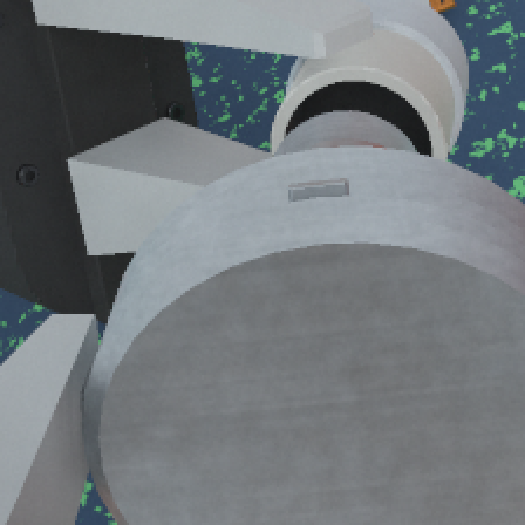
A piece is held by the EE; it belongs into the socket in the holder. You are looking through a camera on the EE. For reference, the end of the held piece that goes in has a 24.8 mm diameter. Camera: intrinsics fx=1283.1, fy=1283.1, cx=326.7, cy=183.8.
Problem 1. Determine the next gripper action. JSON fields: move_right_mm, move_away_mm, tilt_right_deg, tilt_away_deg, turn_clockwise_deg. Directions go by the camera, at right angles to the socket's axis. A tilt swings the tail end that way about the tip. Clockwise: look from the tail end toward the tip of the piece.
{"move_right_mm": 0.0, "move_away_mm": 0.0, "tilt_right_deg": -8, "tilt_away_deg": 3, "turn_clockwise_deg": 0}
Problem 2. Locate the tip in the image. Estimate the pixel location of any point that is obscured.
[346, 181]
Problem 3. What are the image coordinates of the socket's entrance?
[357, 151]
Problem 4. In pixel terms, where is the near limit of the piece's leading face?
[369, 115]
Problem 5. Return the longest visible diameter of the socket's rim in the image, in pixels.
150
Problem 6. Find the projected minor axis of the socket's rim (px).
137
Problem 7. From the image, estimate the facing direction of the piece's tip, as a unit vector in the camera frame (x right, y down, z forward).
[0.01, -0.40, 0.92]
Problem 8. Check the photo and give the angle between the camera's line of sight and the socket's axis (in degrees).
24
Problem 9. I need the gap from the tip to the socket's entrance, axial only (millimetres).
12.6
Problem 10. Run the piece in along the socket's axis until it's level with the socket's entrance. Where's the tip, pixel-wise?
[357, 151]
